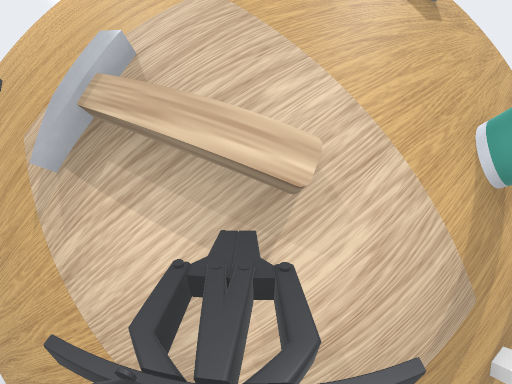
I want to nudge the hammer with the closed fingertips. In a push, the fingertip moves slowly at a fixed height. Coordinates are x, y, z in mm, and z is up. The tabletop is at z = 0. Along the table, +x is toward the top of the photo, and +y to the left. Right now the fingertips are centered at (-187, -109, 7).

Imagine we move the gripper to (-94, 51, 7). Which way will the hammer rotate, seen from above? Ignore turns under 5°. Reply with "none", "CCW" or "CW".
CW

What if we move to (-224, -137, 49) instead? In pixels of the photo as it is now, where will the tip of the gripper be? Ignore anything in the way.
(308, 342)
